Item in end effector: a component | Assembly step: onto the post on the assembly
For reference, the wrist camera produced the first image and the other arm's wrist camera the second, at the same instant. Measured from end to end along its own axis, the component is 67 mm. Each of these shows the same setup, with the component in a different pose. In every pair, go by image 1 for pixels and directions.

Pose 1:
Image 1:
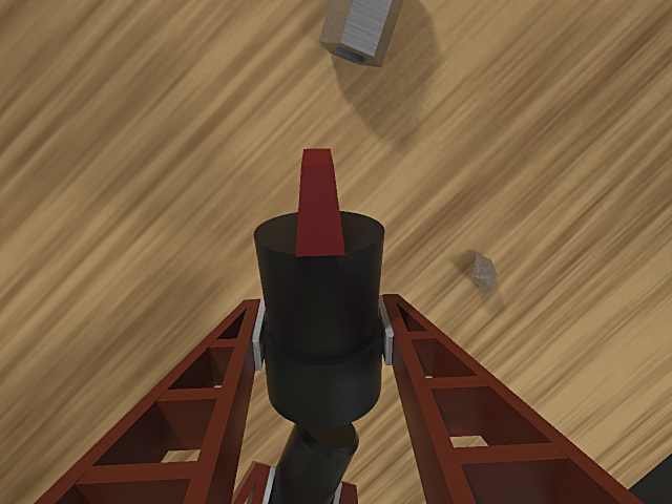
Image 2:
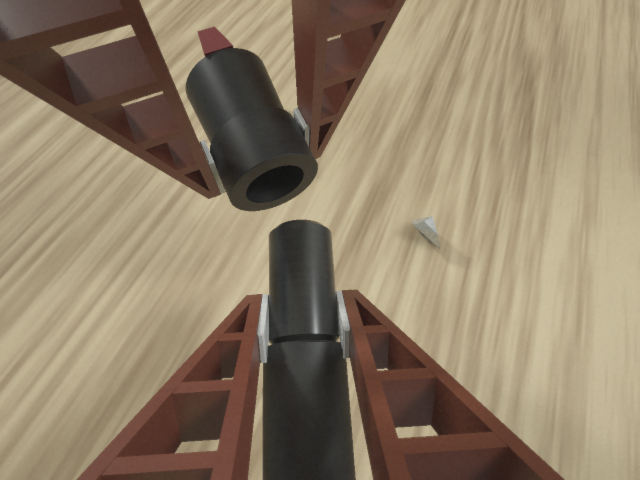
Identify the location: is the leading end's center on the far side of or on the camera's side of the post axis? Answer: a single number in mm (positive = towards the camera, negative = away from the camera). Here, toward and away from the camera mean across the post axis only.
6
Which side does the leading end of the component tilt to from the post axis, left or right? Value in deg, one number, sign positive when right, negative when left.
20
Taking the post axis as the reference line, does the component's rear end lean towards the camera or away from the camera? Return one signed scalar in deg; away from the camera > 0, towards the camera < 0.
-10
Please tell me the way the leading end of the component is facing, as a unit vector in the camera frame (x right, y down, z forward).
[0.02, 0.92, 0.39]

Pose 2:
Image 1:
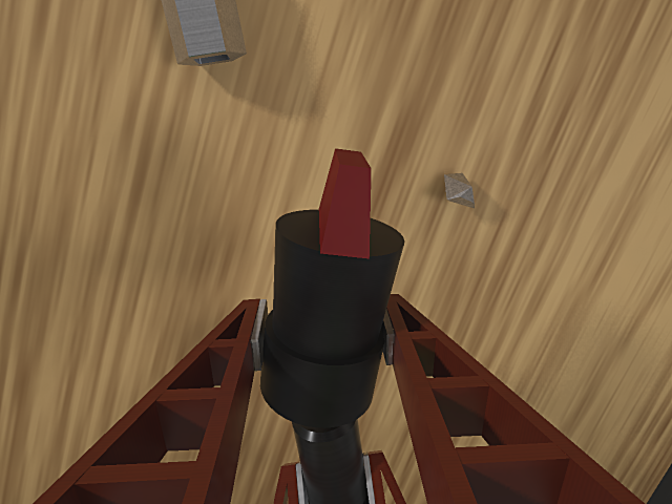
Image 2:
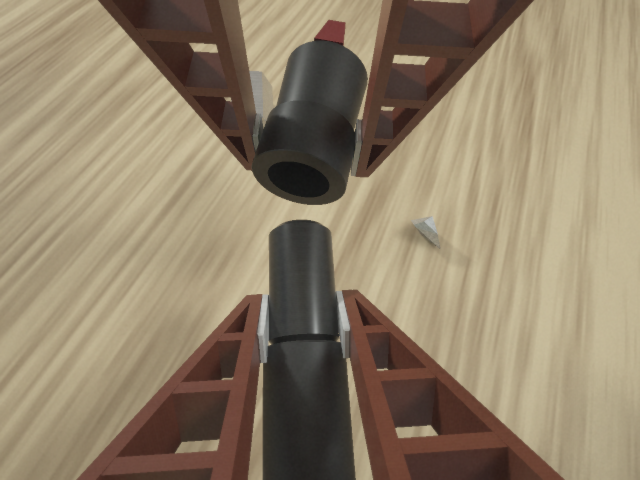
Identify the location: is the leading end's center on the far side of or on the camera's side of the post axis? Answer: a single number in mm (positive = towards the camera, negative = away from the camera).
6
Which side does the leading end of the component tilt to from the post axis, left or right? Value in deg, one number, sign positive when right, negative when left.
-15
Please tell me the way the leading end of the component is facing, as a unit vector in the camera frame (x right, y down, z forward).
[-0.14, 0.92, 0.38]

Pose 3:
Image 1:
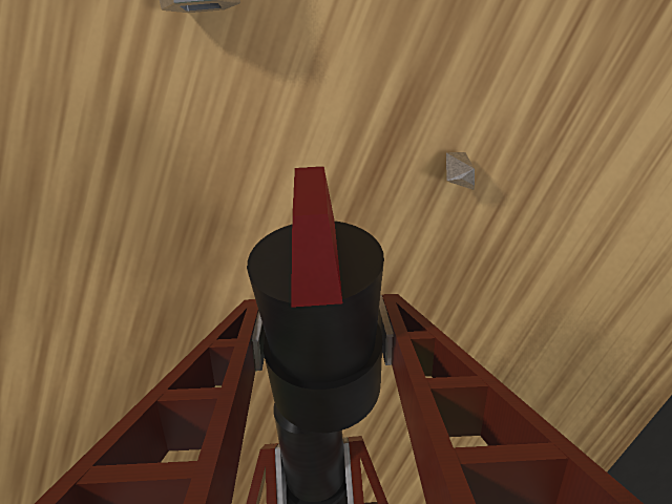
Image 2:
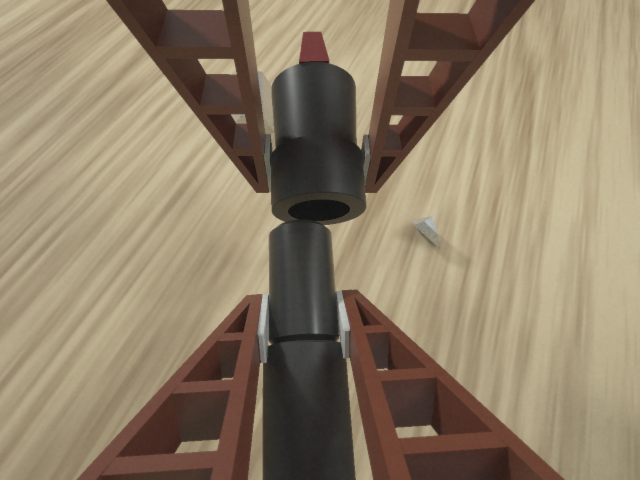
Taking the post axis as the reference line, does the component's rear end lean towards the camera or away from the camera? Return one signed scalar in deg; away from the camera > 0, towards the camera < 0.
-8
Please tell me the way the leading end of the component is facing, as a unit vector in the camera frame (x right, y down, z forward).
[0.04, 0.80, 0.60]

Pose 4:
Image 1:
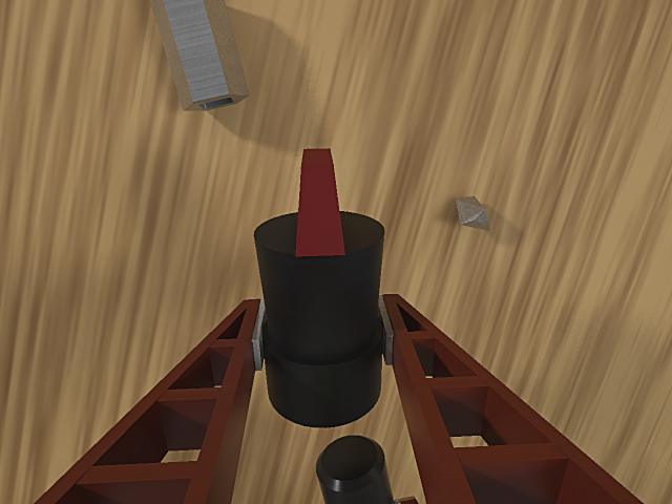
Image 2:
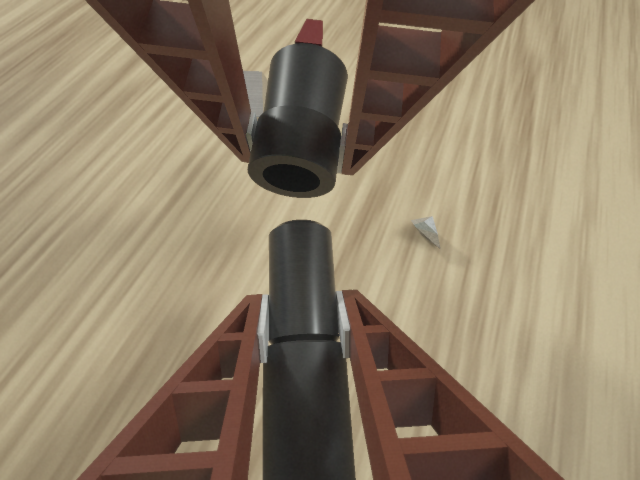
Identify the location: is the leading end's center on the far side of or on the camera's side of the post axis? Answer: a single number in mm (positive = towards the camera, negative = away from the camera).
-4
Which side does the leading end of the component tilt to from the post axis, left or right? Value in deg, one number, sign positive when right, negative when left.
-9
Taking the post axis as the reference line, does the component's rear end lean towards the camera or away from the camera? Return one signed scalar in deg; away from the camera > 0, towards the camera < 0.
-6
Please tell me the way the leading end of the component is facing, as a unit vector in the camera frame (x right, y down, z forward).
[0.02, 0.92, 0.39]

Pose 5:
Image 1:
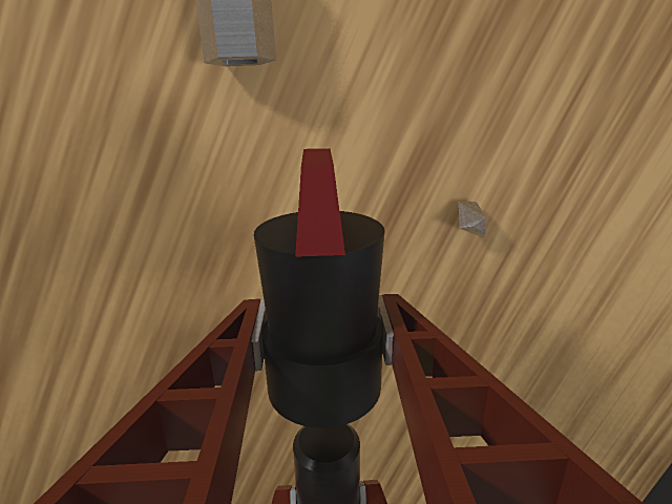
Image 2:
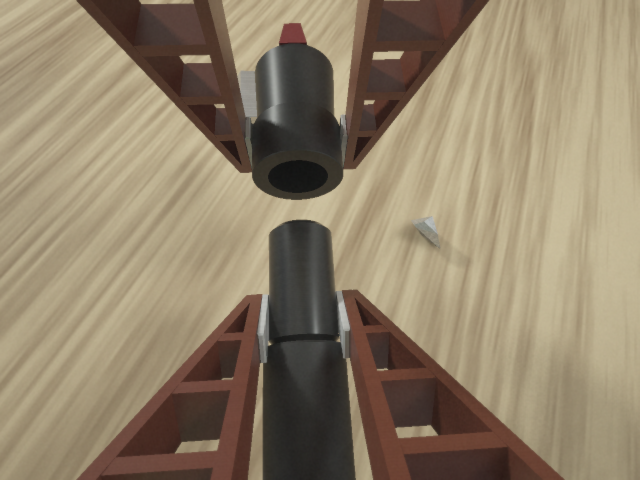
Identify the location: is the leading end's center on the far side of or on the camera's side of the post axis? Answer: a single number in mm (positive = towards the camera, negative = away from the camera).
0
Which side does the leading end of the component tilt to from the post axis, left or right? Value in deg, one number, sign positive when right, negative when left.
0
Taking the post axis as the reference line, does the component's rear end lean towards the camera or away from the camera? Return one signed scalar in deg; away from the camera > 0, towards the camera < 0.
0
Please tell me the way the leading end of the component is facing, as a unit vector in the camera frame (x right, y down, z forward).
[0.02, 0.92, 0.39]
